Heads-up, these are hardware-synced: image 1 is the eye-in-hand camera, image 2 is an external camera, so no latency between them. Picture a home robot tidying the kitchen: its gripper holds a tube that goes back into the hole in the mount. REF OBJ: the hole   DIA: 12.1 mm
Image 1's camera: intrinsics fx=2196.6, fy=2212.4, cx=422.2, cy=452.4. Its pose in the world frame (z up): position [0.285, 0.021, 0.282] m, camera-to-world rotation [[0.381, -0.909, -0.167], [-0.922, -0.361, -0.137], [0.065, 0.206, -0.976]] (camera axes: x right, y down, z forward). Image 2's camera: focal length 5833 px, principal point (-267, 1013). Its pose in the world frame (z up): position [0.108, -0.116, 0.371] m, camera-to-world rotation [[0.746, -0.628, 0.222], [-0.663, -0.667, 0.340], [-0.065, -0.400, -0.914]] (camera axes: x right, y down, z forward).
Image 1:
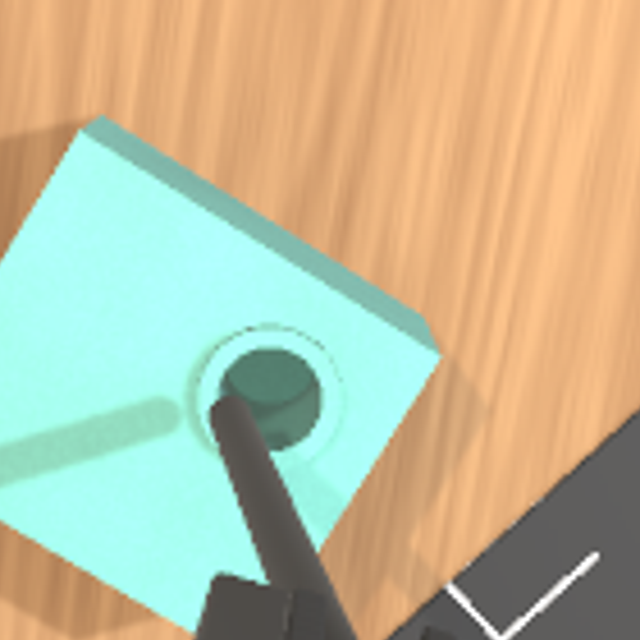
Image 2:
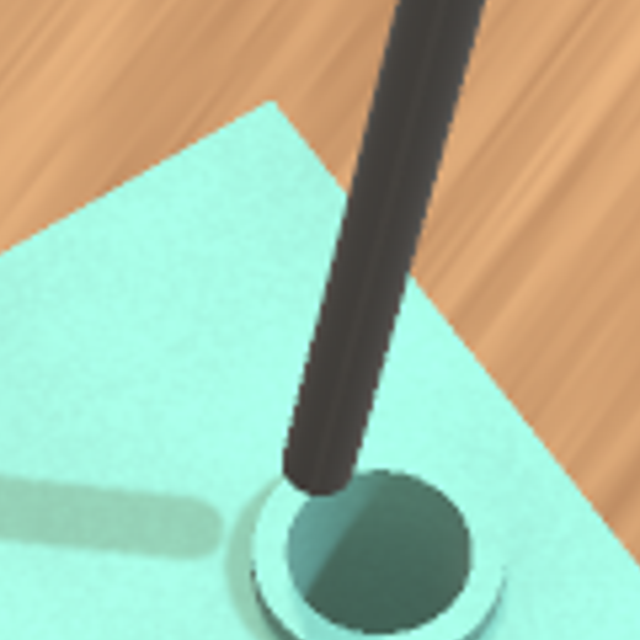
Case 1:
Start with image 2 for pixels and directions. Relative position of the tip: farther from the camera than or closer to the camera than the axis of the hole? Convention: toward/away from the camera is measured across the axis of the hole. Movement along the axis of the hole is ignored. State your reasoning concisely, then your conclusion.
Tip at (318, 463), hole at (379, 552)
Gap along the axis ≈ 8.8 mm
Pushed straight in, it lands at (314, 529)
Its miss has a component of 18.5 px farther from the camera
Scale that way ≈ 13.62 px/mm
Offset = 18.5 / 13.62 = 1.4 mm
Answer: Farther
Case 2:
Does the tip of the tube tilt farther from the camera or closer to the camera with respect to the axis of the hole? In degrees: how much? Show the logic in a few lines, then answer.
Tip at (318, 463)
50 mm back along its center line: (424, 63)
If it were straight, that would be at (341, 27)
The difference has a component of 30.1 px closer to the camera
At about 15.28 px/mm, that's 30.1 / 15.28 = 2.0 mm
Its back end leans asin(2.0 / 50) = 2° that way, so its tip points farther from the camera
Answer: Farther, 2°
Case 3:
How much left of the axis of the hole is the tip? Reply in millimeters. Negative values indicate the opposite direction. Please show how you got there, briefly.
Tip at (318, 463), hole at (379, 552)
Gap along the axis ≈ 8.8 mm
Pushed straight in, it lands at (314, 529)
Its miss has a component of 65.7 px left
Scale that way ≈ 15.49 px/mm
Offset = 65.7 / 15.49 = 4.2 mm
Answer: 4.2
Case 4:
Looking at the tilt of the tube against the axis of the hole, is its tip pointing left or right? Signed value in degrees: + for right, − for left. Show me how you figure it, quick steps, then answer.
Tip at (318, 463)
50 mm back along its center line: (424, 63)
If it were straight, that would be at (341, 27)
The difference has a component of 84.9 px right
At about 18.06 px/mm, that's 84.9 / 18.06 = 4.7 mm
Its back end leans asin(4.7 / 50) = 5° that way, so its tip points left
Answer: -5
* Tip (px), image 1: (229, 416)
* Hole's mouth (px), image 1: (270, 399)
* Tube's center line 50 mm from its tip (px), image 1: (275, 526)
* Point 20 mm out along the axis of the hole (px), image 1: (269, 434)
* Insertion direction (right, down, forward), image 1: [-0.06, -0.21, 0.98]
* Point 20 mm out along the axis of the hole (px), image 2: (390, 398)
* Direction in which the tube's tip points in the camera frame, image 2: [-0.02, 0.36, 0.93]
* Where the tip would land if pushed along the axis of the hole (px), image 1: (230, 401)
